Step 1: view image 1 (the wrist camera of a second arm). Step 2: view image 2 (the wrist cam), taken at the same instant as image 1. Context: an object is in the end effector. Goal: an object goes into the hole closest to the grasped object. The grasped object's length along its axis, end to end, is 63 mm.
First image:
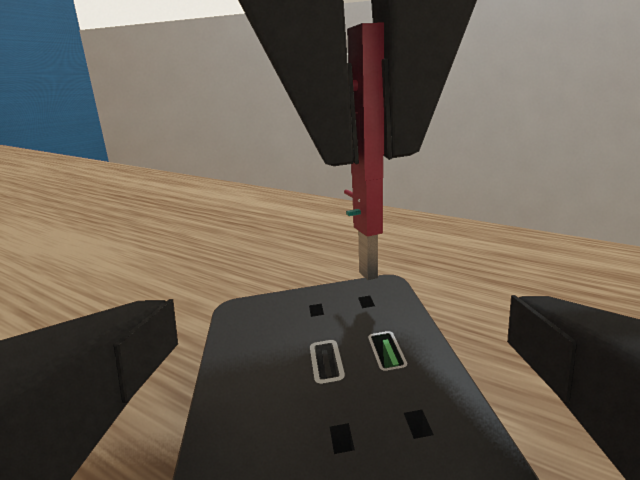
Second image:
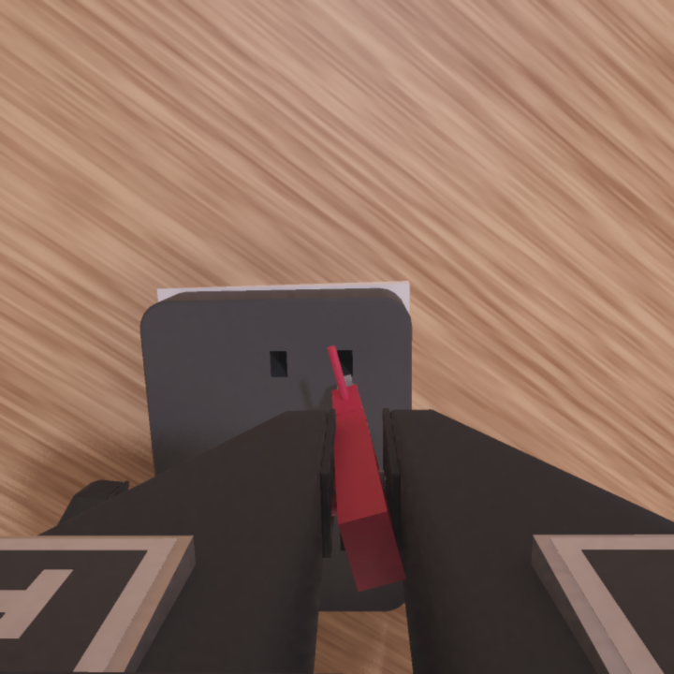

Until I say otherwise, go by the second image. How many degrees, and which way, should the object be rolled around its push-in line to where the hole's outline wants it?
14° clockwise.
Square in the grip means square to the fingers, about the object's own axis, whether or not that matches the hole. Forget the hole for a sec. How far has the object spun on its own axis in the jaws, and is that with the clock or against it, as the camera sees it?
14 degrees against the clock
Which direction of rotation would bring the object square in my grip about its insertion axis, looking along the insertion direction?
Clockwise
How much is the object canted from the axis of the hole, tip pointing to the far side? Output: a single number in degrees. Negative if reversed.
+2
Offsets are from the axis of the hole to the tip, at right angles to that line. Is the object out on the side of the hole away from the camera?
Yes
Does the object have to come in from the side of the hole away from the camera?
Yes
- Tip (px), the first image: (368, 275)
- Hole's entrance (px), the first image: (366, 301)
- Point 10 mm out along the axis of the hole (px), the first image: (364, 272)
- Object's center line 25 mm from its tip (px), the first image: (367, 189)
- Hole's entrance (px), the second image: (344, 363)
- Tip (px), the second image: (346, 388)
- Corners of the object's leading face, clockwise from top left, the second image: (336, 378), (350, 374), (357, 398), (342, 402)
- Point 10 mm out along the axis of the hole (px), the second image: (343, 375)
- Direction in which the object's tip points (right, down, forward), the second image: [-0.03, -0.18, 0.98]
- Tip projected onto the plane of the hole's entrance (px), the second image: (347, 374)
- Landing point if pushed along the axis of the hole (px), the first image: (370, 306)
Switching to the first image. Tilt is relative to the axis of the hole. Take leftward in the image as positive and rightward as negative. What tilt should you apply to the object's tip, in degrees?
-3°
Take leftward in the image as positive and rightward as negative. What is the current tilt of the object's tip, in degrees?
3°
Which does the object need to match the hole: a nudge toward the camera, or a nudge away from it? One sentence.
It needs a nudge away from the camera.
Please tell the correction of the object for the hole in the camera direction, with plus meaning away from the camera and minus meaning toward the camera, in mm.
+2.6 mm
